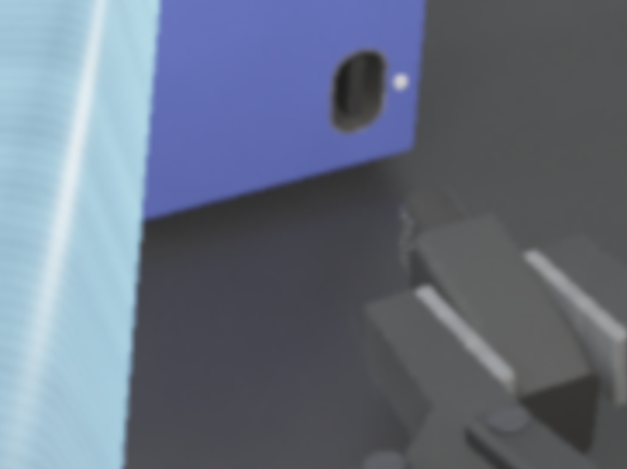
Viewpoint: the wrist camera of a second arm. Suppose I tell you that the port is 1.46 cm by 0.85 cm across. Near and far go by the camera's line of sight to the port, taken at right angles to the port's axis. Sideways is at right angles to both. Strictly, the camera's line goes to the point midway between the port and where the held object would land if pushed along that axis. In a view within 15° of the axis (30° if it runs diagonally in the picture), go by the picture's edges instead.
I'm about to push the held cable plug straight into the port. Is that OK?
Not yet. Swing the held cable plug's back end 3 deg to the right, pivoting on its tip. Turn it 2 deg clockwise, as seen from its back end. Move the held cable plug 3.6 mm to the right and 2.3 mm away from the viewer. Then guide it straight in.

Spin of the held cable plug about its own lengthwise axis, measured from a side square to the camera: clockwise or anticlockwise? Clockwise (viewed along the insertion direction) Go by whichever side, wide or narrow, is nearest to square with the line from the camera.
clockwise

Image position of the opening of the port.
(358, 91)

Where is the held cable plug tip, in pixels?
(425, 223)

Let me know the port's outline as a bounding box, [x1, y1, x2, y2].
[332, 51, 384, 130]

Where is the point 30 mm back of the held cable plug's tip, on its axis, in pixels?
(522, 375)

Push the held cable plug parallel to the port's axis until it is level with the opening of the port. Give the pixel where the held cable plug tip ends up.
(332, 96)
